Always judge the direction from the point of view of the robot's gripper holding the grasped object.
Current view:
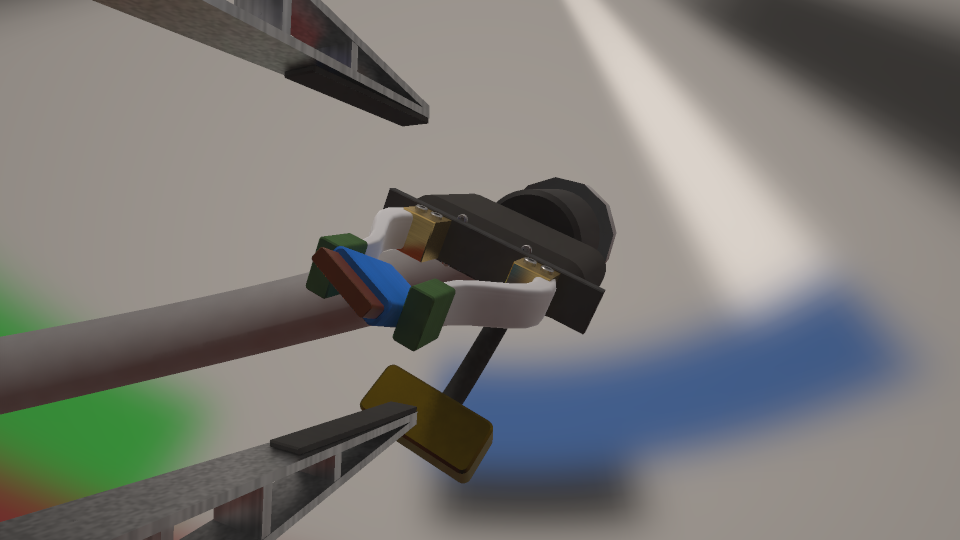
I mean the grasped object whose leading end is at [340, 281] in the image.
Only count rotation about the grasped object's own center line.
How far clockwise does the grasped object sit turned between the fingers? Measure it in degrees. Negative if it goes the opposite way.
-19
